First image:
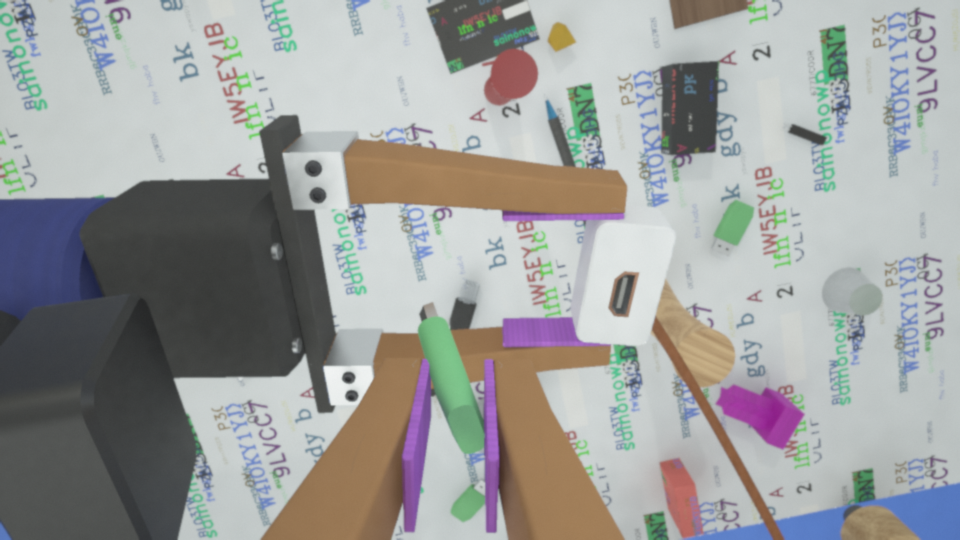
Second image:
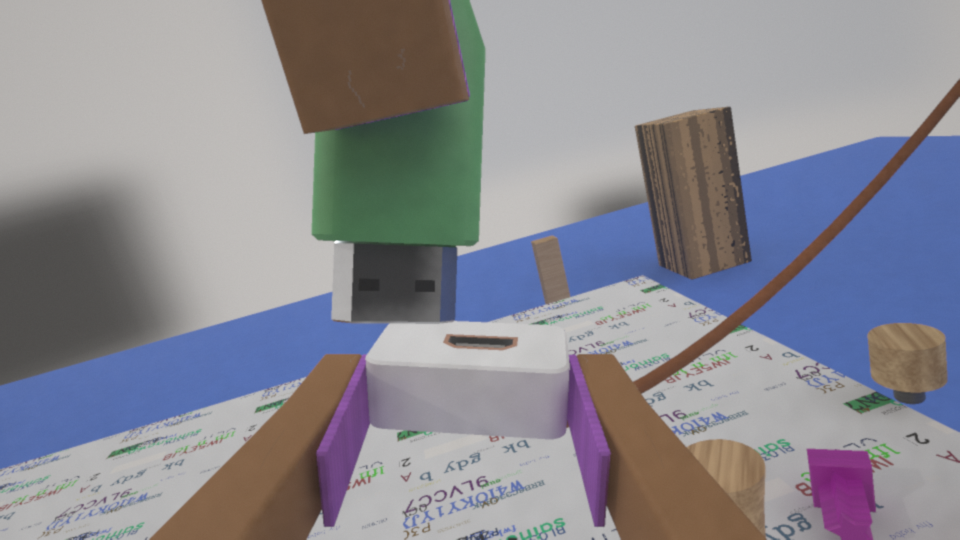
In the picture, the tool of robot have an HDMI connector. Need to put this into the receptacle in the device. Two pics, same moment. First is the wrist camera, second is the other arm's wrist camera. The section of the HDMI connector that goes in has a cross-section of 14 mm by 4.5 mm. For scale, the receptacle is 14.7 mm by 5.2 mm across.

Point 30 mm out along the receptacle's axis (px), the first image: (646, 353)
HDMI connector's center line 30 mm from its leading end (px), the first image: (458, 403)
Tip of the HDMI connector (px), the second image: (394, 321)
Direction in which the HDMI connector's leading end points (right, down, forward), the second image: [-0.03, 1.00, 0.00]
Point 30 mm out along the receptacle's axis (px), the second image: (480, 212)
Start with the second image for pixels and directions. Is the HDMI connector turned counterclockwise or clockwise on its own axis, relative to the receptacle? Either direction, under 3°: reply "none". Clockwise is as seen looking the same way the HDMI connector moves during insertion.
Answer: Counterclockwise
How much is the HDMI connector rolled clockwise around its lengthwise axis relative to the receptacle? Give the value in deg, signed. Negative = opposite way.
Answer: -19
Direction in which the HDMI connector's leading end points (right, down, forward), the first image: [-0.27, -0.47, 0.84]
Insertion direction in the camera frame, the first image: [0.00, -0.46, 0.89]
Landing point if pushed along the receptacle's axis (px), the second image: (404, 528)
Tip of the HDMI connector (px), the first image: (432, 324)
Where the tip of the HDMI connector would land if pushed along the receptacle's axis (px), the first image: (440, 271)
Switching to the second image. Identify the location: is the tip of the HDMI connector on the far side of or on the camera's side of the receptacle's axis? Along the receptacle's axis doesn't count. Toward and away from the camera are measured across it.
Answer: Camera's side
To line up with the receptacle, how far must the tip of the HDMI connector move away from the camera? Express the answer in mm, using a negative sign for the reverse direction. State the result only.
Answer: 56
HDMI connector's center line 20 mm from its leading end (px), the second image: (400, 147)
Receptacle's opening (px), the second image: (480, 342)
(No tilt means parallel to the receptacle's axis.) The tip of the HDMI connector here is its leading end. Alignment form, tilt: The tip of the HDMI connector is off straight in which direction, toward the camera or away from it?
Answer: The tip is off straight by 16° toward the camera.
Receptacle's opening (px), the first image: (622, 294)
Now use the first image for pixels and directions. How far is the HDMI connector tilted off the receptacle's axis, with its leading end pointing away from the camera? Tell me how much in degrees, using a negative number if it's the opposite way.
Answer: -4
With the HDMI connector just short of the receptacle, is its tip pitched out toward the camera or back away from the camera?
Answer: Out toward the camera
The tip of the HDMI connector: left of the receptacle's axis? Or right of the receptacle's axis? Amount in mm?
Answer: Left, 55 mm
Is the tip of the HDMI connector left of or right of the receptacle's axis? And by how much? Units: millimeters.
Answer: Left, 55 mm
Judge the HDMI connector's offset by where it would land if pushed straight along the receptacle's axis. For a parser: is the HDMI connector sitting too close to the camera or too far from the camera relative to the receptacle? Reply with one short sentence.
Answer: It is too close to the camera.
